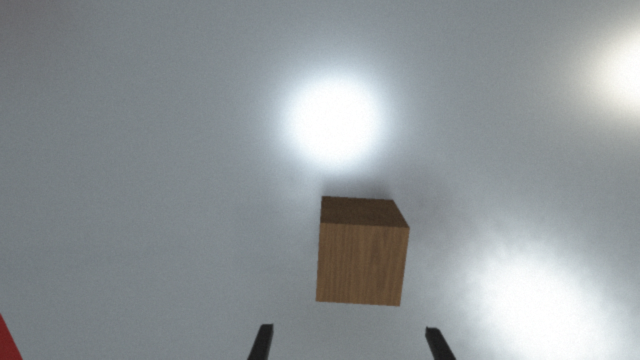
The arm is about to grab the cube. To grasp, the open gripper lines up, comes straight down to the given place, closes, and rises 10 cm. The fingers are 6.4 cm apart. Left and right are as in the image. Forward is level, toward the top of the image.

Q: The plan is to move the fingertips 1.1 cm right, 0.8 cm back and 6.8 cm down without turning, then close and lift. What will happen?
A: It's held firmly, and lifts cleanly.

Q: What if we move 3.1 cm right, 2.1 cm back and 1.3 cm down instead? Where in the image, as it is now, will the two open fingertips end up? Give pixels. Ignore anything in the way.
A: [343, 348] and [478, 351]

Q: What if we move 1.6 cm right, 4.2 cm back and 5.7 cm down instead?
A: [316, 322] and [420, 325]
